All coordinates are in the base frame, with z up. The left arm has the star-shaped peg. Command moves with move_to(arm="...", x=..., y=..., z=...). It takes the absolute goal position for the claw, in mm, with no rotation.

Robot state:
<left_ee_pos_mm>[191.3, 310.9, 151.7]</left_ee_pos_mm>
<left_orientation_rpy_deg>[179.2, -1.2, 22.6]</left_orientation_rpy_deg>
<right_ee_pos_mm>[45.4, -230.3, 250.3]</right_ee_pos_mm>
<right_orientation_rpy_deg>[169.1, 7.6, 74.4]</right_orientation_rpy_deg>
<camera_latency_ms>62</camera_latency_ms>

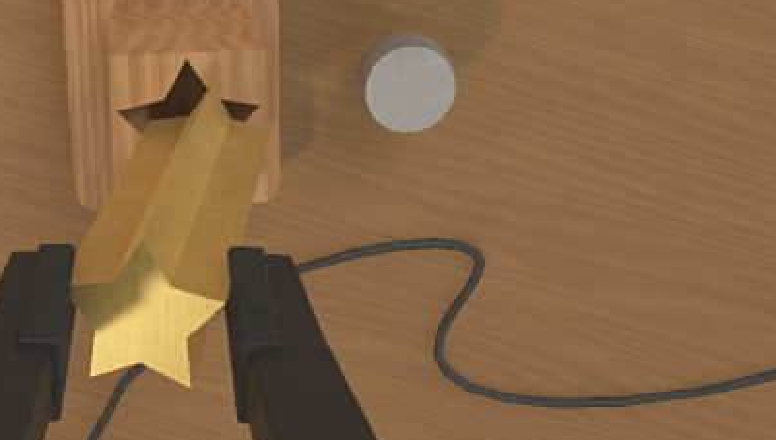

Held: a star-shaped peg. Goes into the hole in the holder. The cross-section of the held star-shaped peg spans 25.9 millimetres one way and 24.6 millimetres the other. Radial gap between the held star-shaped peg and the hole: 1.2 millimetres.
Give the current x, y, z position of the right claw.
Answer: [45.4, -230.3, 250.3]

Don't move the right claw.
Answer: move_to(arm="right", x=45.4, y=-230.3, z=250.3)

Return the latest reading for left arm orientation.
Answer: [179.2, -1.2, 22.6]
